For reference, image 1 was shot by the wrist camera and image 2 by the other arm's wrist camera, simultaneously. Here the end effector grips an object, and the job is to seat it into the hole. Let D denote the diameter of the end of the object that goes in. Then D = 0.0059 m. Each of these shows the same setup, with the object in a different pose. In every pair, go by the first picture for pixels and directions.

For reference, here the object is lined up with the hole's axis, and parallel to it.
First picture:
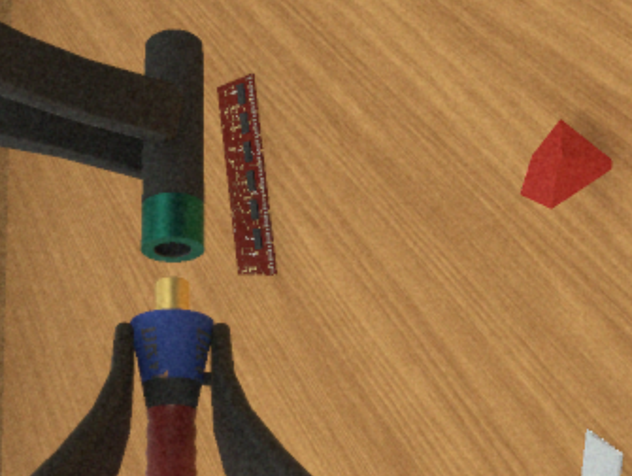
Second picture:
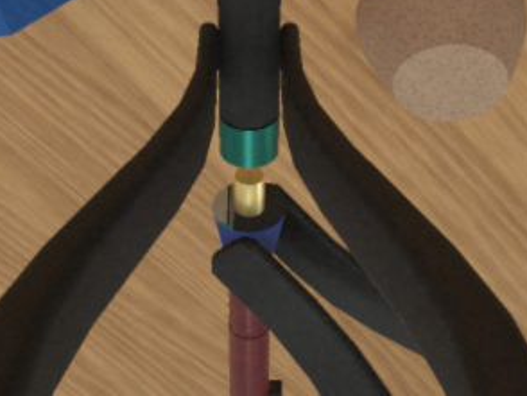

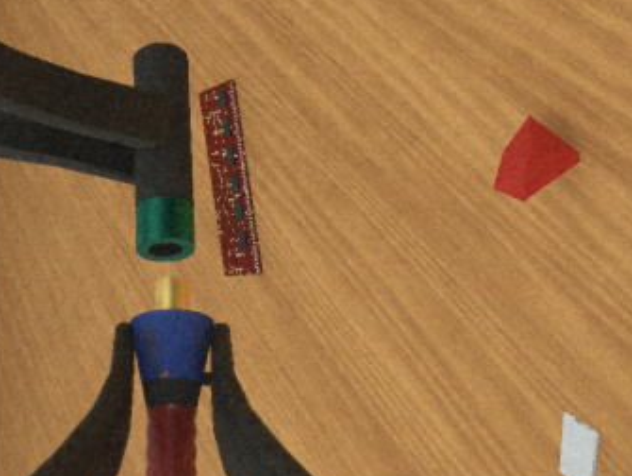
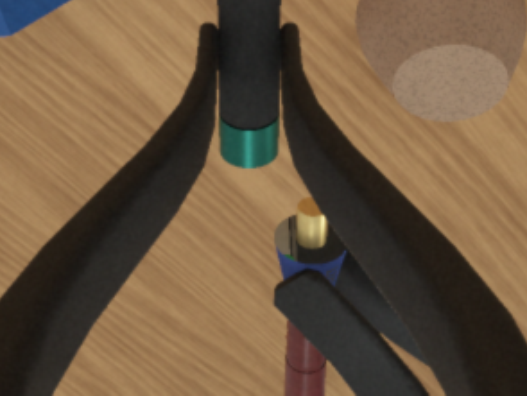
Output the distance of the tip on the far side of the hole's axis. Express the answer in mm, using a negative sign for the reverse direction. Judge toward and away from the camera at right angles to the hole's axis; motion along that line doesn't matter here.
-12
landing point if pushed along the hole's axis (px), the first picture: (170, 222)

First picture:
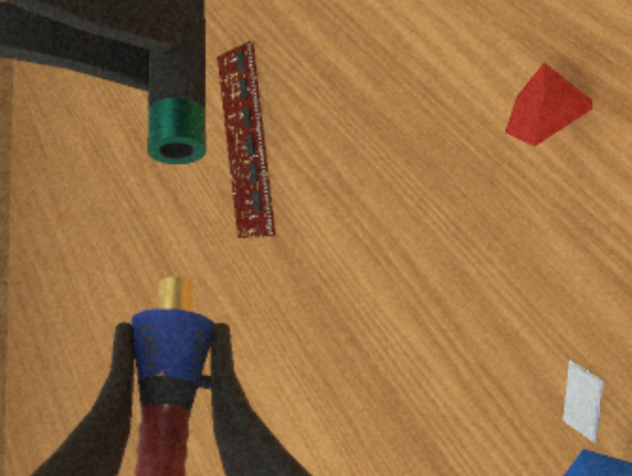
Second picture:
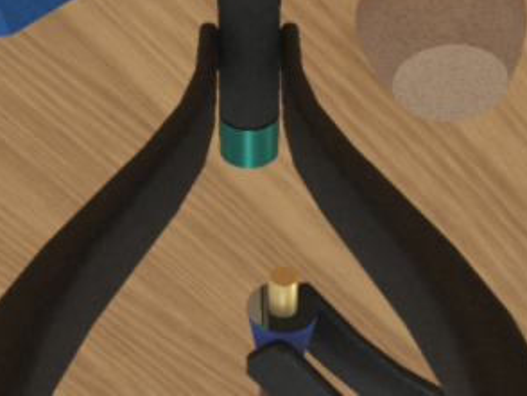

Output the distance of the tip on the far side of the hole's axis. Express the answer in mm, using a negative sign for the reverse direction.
-7
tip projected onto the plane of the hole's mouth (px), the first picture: (177, 133)

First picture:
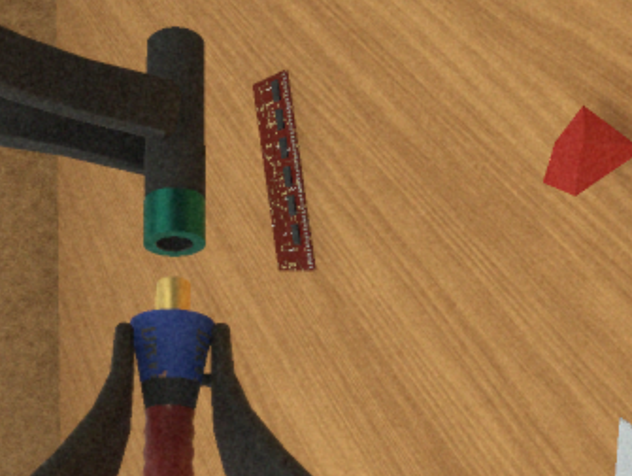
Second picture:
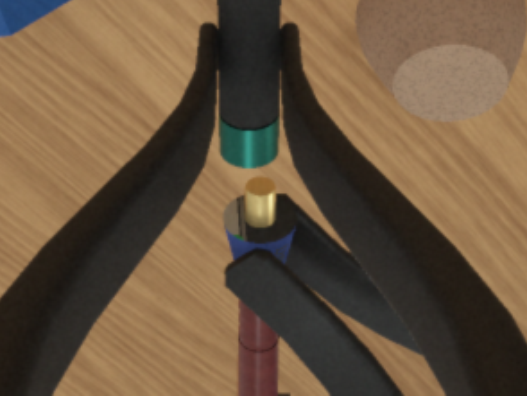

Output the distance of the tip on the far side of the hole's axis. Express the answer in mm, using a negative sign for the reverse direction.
-2
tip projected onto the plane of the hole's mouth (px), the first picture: (173, 239)

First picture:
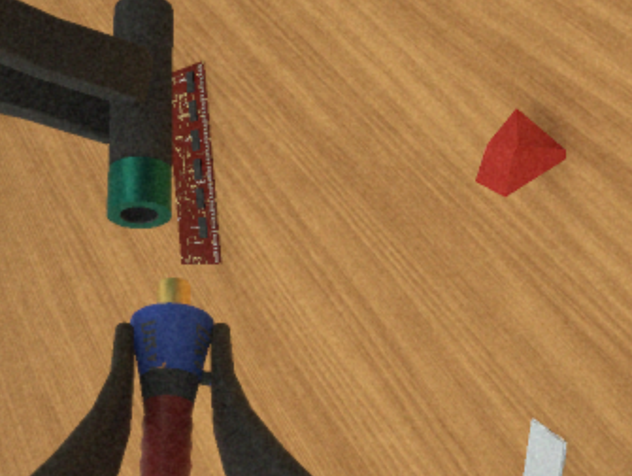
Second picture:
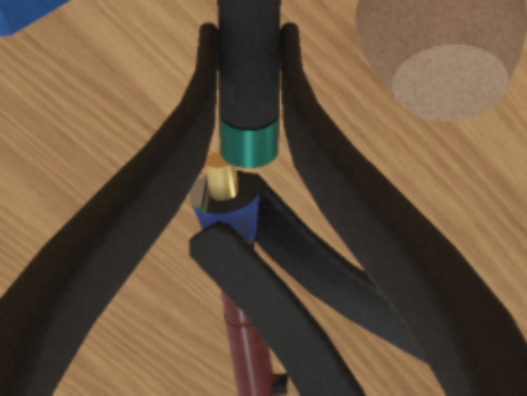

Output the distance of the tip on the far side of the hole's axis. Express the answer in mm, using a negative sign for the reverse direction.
8
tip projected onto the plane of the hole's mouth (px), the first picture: (174, 235)

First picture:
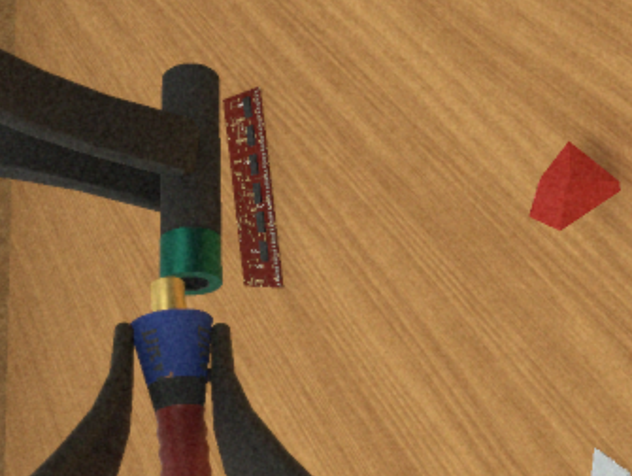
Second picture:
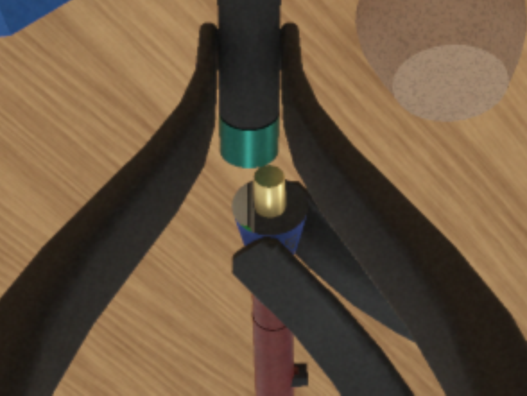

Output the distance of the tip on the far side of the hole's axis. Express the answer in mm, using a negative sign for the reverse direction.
-5
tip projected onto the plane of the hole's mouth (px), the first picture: (167, 272)
